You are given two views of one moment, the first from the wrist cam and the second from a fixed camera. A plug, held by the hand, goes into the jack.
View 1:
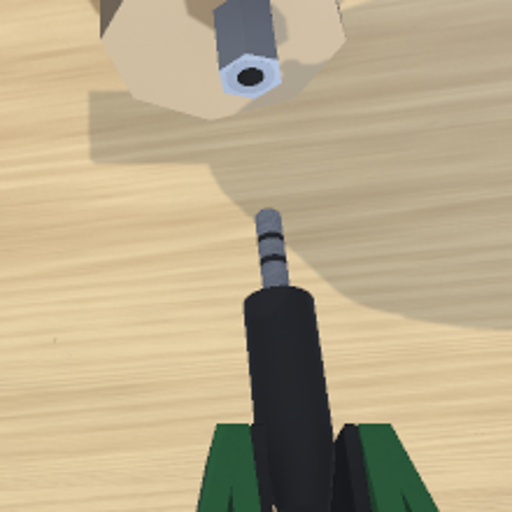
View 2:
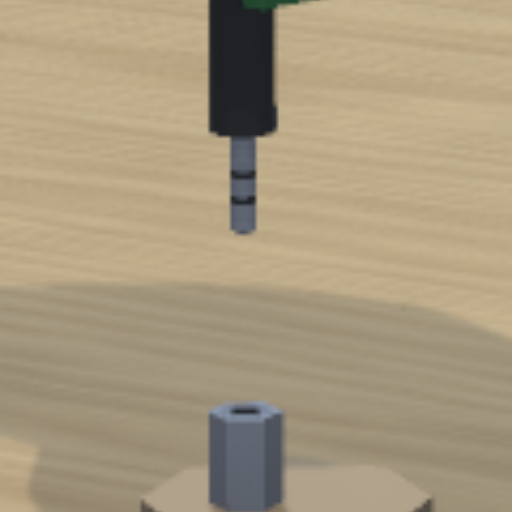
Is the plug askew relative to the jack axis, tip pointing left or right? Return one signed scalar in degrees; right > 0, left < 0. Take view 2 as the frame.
0

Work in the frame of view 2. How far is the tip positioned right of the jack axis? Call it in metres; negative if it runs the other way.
0.0000

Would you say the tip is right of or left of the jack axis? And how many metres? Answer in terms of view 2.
0.0000 m

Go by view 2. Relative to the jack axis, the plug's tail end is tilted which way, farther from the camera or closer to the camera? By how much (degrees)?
0 degrees

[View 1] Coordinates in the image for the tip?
(267, 213)

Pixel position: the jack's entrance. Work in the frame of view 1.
(250, 77)

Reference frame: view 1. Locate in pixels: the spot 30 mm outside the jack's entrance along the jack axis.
(271, 243)

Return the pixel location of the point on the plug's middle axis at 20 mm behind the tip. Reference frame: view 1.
(283, 345)

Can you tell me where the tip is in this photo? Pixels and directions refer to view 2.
(243, 232)

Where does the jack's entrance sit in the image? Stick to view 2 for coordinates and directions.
(245, 410)

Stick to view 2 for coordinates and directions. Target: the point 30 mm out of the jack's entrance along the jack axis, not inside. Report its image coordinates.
(243, 197)

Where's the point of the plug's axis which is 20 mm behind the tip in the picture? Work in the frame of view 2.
(242, 86)

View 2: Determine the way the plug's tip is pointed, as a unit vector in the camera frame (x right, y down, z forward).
[0.02, 0.94, 0.33]

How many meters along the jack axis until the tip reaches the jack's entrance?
0.0252 m

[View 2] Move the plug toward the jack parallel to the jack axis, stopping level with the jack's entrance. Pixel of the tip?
(245, 411)

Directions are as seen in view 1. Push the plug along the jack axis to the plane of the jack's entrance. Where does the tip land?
(250, 76)
